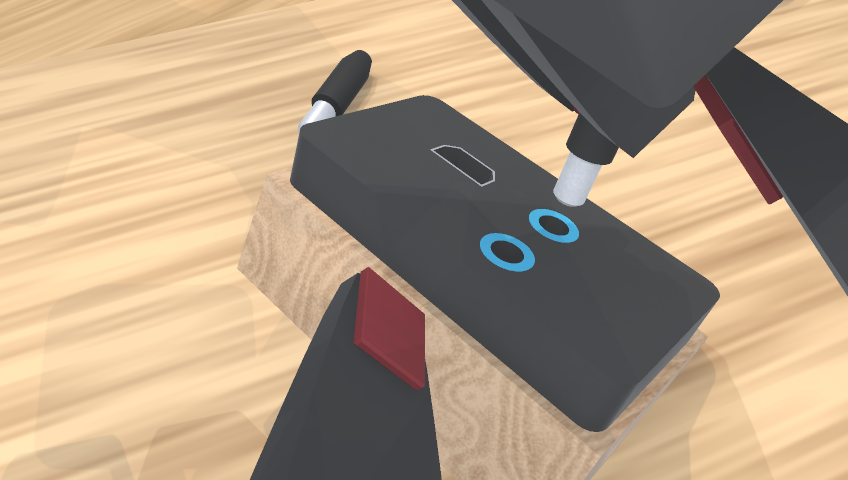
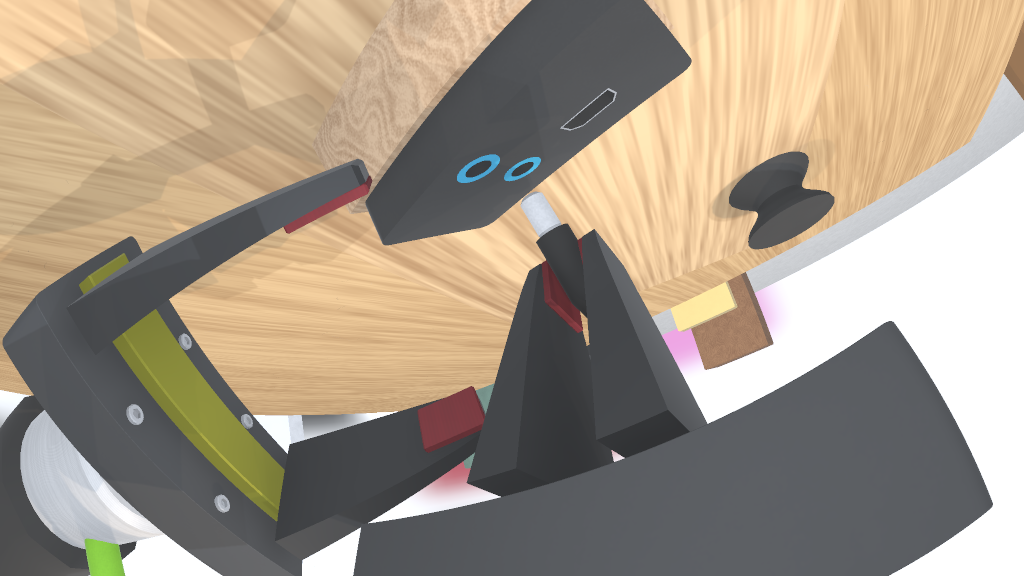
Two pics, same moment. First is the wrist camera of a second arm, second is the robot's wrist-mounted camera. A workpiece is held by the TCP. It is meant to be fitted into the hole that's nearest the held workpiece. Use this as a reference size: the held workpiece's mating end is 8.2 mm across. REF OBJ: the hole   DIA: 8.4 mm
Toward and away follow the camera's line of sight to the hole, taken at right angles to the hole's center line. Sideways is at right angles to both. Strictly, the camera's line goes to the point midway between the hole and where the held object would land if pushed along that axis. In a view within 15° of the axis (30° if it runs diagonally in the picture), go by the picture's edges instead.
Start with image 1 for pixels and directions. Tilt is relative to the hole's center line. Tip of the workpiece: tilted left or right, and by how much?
Right by 2°

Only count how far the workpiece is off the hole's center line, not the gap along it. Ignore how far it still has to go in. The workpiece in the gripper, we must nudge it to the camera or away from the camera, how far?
Away from the camera, 3.2 mm.

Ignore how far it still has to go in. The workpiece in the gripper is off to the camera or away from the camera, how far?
To the camera, 3.2 mm.
